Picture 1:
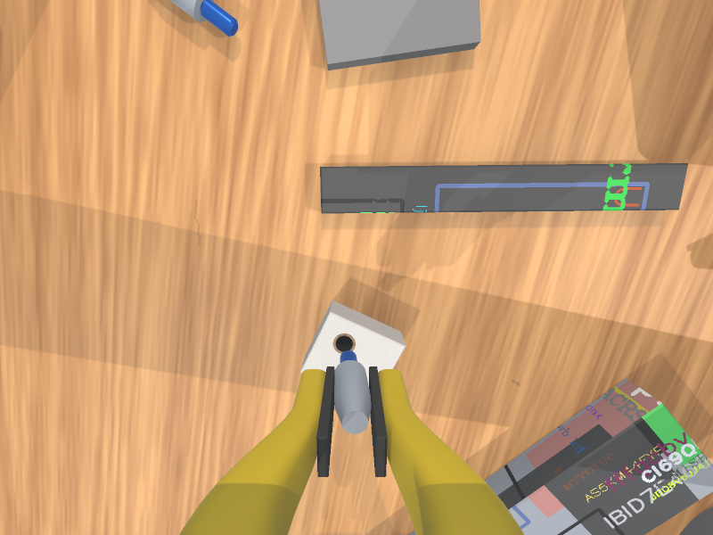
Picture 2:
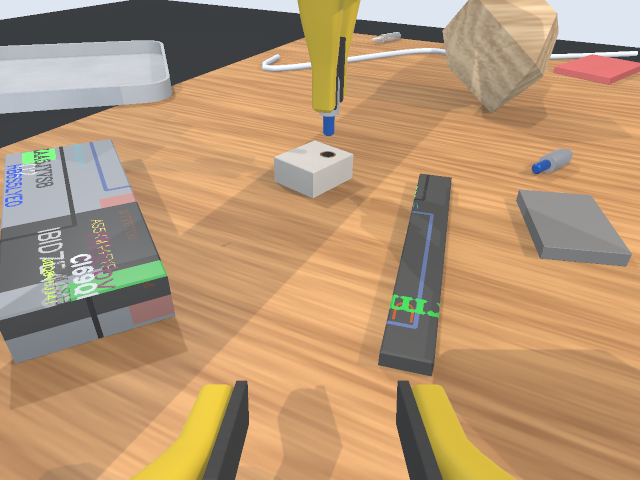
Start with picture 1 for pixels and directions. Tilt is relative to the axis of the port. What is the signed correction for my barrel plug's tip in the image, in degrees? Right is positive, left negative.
4°
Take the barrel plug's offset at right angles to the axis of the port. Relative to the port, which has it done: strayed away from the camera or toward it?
toward
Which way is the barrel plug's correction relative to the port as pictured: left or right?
Left
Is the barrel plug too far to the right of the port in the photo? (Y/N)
Y
